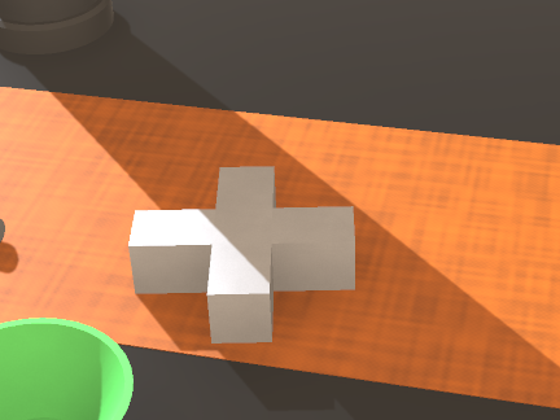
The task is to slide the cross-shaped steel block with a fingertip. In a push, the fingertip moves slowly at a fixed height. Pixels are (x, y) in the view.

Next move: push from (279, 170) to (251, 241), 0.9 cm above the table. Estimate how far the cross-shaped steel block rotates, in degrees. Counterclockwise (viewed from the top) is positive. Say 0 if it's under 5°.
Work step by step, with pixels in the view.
In the view, it goes mostly down.
The center of mass is at (244, 249). Projected to the push's height, it's at (245, 259).
The push's line passes through the center of mass.
Pushing down, through the center of mass, slides it with almost no turn.
Answer: 0
